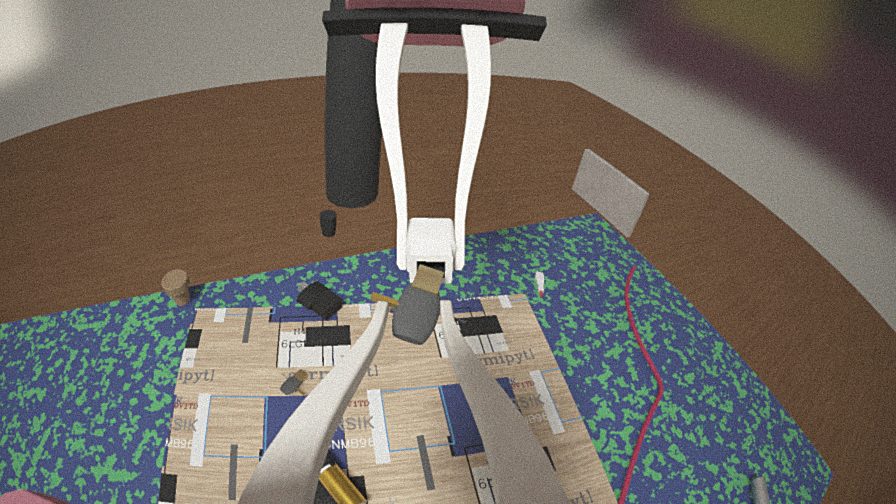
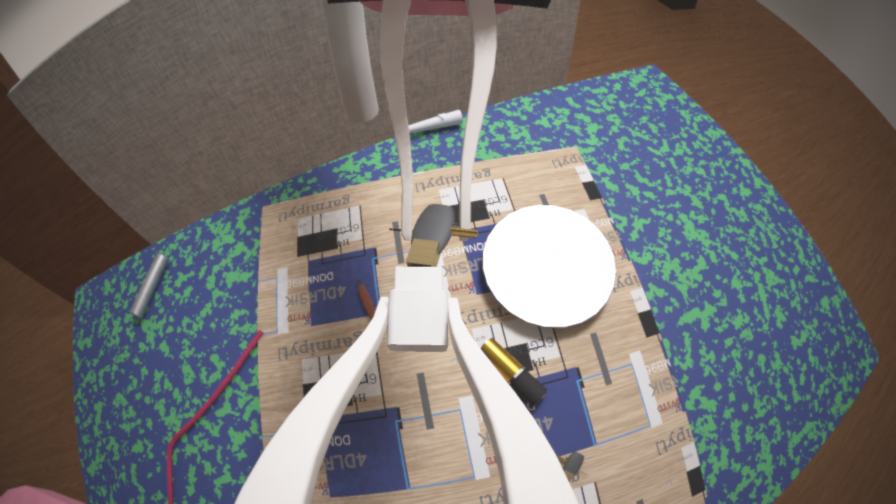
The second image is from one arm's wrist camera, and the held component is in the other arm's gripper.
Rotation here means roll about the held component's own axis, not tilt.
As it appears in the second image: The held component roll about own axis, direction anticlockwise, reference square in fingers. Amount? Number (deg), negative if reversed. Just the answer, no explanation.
10
